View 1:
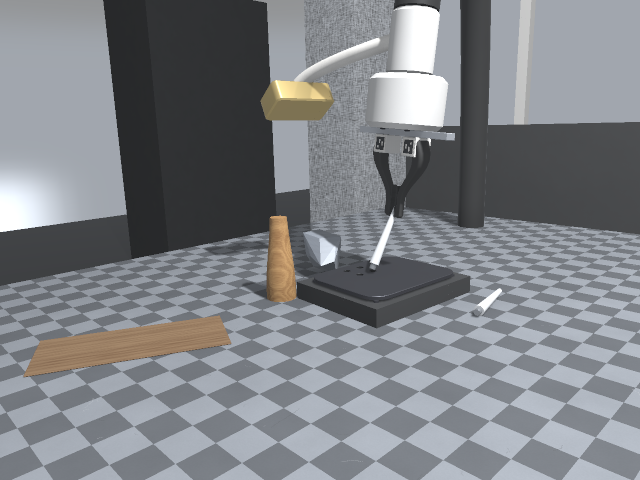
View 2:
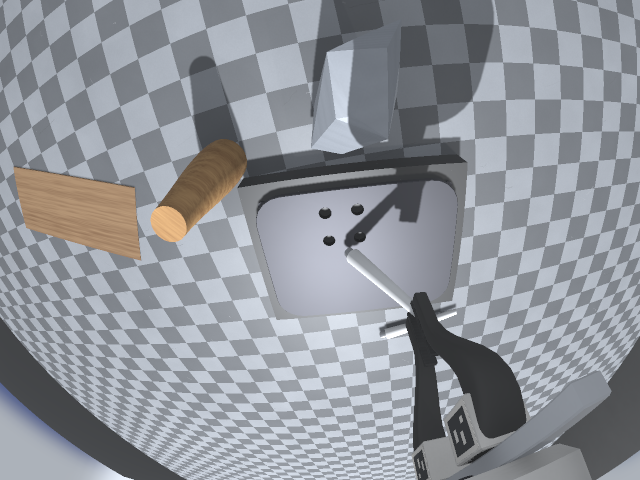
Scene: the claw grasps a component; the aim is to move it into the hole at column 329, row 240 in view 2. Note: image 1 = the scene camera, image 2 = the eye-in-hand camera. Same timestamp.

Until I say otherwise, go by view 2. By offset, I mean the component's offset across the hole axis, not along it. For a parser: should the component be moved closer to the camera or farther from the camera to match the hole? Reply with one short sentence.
It should be moved closer to the camera.

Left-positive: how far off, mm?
-10.5 mm

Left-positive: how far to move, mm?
10.5 mm
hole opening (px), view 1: (359, 274)
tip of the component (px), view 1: (372, 269)
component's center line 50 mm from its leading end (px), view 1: (391, 220)
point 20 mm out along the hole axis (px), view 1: (359, 254)
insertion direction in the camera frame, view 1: [0.03, 0.98, 0.22]
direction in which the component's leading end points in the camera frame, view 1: [-0.38, 0.92, -0.08]
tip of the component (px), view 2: (348, 251)
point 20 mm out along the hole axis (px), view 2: (329, 261)
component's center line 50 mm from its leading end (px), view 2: (406, 302)
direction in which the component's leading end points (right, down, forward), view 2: [-0.47, -0.45, 0.76]
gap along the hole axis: 4.6 mm
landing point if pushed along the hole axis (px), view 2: (347, 247)
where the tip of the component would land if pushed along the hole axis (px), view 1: (372, 273)

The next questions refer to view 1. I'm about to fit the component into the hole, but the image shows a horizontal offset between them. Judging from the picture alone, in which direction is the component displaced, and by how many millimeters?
Right, 11.5 mm.

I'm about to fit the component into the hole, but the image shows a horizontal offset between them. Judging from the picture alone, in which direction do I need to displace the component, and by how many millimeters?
Left, 11.5 mm.
